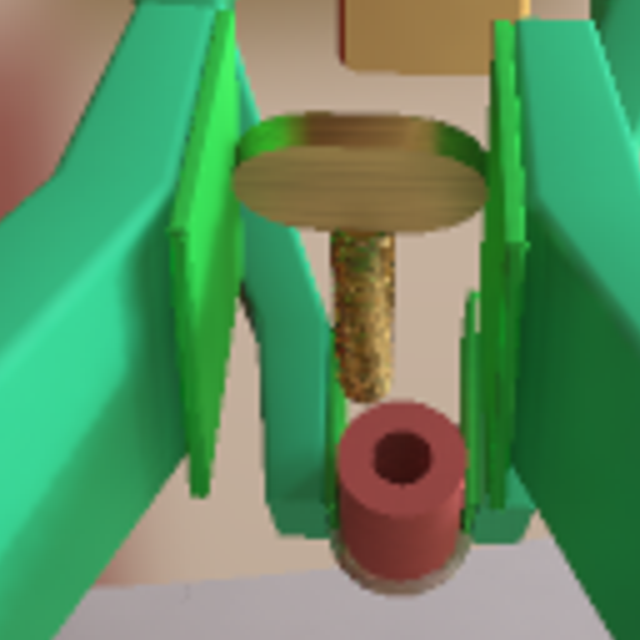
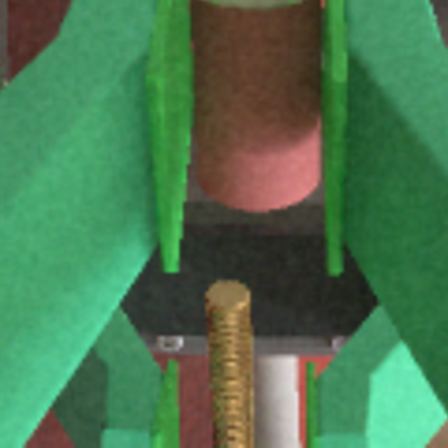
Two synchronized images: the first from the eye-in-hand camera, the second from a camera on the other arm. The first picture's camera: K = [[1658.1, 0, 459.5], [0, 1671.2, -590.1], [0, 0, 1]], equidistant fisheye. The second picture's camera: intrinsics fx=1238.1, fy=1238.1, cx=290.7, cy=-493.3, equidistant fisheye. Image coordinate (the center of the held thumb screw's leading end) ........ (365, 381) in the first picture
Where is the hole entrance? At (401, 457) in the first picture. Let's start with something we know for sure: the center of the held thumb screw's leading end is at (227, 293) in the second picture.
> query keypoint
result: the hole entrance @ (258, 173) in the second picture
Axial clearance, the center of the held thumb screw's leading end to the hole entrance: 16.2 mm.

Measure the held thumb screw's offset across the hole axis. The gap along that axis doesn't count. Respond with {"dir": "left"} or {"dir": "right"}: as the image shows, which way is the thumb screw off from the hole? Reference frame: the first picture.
{"dir": "left"}

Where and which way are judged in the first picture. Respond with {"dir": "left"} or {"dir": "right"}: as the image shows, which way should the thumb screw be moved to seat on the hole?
{"dir": "right"}

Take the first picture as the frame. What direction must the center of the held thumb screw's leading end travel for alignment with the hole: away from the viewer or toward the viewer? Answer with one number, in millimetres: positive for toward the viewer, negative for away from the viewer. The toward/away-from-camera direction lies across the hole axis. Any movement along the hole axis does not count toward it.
1.7

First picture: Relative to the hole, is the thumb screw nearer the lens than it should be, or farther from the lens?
Farther
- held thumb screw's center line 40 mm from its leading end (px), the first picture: (360, 170)
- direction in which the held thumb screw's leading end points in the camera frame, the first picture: [-0.04, 0.83, 0.56]
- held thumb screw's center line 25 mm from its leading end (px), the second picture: (233, 434)
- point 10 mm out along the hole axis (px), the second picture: (259, 244)
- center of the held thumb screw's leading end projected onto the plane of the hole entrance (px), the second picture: (223, 182)
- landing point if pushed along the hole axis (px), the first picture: (366, 441)

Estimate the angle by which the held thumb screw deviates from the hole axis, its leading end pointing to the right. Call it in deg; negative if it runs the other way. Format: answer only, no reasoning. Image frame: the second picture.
0
